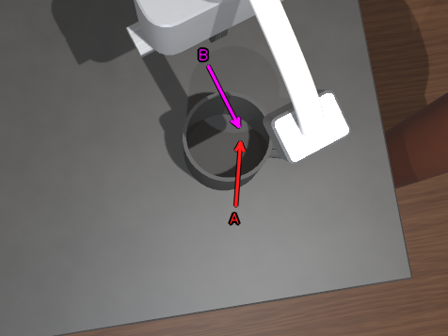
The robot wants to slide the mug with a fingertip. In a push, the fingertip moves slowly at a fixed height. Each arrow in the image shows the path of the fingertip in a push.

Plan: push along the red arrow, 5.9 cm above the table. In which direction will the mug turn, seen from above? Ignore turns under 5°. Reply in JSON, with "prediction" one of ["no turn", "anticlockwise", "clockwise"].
{"prediction": "anticlockwise"}
